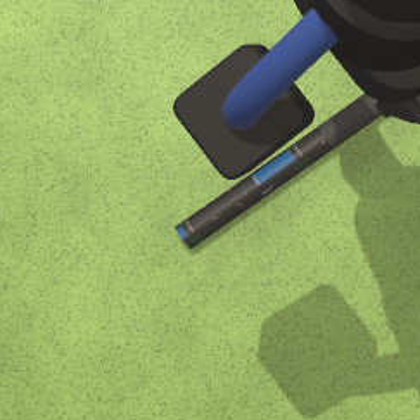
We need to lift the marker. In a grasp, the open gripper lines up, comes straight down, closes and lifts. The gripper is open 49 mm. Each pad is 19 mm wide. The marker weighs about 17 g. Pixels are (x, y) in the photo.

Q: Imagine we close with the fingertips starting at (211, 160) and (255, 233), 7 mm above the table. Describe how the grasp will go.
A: It's held firmly, and lifts cleanly.
